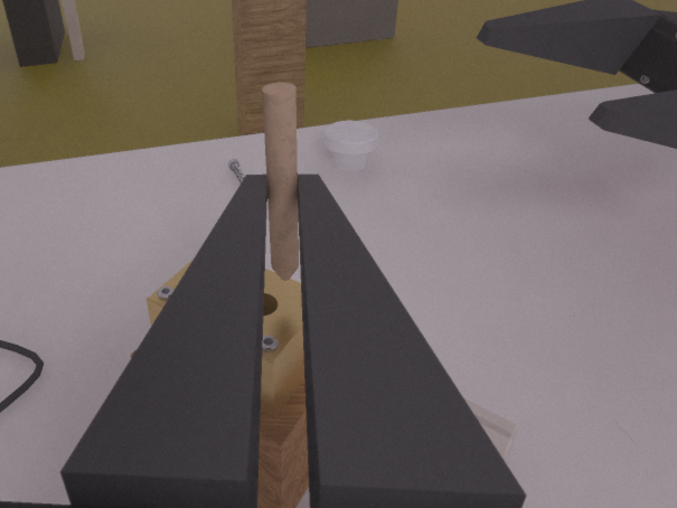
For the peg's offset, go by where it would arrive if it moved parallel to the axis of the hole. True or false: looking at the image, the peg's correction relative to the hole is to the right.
False
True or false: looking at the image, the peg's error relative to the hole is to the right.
True
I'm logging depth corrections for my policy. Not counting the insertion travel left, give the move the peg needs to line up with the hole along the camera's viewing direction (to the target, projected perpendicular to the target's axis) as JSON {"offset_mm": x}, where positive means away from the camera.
{"offset_mm": -2.3}
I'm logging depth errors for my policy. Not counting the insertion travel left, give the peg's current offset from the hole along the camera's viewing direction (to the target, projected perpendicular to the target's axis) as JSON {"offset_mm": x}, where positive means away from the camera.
{"offset_mm": 2.3}
